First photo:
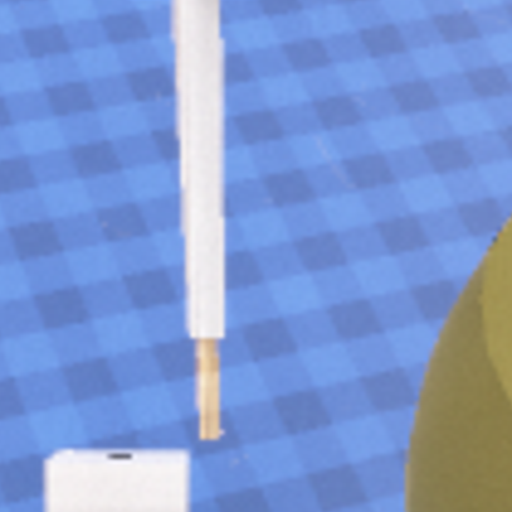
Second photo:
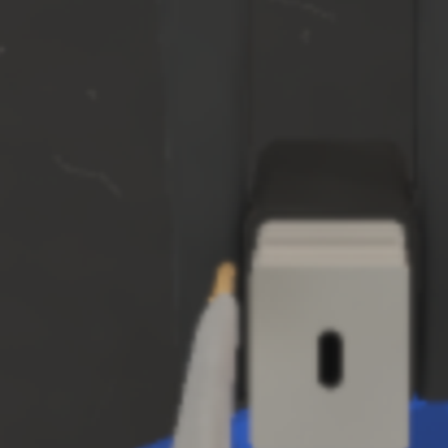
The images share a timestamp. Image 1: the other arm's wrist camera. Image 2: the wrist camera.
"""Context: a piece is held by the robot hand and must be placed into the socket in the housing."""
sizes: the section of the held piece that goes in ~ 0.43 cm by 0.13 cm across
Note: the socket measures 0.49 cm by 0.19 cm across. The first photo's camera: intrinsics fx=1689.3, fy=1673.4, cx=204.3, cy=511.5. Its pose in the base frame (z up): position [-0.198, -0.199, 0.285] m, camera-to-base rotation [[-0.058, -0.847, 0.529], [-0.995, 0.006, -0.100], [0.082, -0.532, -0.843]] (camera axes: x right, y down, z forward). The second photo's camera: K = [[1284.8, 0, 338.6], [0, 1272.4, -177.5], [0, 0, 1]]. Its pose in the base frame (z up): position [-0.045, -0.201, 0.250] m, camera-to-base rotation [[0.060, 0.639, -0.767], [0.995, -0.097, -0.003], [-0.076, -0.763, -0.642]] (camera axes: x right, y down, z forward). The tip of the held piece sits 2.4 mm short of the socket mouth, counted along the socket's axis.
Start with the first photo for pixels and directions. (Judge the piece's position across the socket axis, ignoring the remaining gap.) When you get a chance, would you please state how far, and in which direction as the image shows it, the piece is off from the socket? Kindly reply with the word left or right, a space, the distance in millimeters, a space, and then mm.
right 9.1 mm
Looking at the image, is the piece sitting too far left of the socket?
No
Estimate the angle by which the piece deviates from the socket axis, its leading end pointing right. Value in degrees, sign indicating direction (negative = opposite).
2
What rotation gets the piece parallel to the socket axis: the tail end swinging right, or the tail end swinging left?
right
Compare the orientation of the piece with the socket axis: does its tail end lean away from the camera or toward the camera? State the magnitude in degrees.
0°
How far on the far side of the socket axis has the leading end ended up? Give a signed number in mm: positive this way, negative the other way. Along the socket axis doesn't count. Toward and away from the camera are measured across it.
-7.7
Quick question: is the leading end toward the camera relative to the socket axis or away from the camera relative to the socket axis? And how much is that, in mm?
toward, 7.7 mm
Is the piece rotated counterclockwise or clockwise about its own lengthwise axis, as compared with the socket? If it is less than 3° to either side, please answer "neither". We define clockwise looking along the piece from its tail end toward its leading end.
clockwise
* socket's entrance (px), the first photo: (119, 456)
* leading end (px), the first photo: (210, 438)
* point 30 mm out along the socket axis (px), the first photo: (119, 163)
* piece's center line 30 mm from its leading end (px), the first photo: (200, 131)
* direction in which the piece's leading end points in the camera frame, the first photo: [0.03, 0.99, 0.11]
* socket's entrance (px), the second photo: (330, 359)
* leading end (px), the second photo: (222, 286)
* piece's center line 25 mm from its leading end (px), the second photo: (202, 433)
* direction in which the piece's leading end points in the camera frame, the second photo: [-0.04, -0.03, 1.00]
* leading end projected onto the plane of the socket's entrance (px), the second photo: (224, 276)
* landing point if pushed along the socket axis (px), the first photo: (210, 462)
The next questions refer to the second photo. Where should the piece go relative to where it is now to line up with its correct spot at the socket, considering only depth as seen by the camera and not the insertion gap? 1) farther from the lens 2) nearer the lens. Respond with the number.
1
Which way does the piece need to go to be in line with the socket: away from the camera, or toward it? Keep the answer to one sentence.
It needs to go away from the camera.
